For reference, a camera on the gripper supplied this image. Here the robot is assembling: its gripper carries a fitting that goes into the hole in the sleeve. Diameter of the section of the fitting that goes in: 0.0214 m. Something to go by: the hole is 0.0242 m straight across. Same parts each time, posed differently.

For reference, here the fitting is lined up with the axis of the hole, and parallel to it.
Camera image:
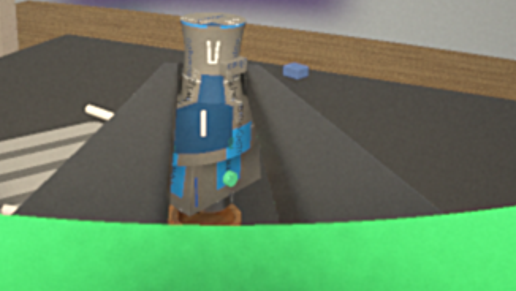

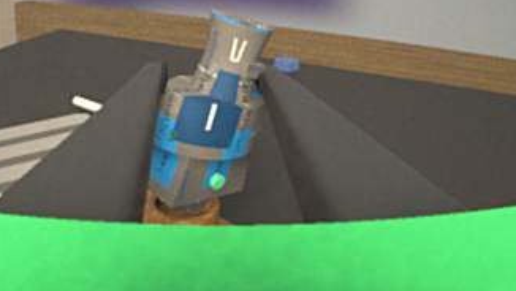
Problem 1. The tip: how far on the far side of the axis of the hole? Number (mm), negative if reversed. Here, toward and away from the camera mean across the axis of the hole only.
-4
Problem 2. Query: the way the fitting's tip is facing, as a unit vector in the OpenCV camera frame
[-0.27, 0.94, 0.22]
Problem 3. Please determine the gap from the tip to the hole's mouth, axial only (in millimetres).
4

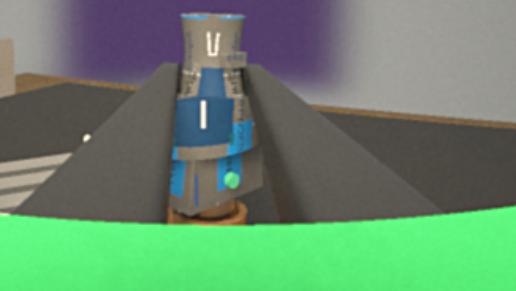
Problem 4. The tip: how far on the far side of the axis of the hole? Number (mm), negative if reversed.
0
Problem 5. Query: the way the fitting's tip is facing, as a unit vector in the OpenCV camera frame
[-0.02, 0.99, 0.13]
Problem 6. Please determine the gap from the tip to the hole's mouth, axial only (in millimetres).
0
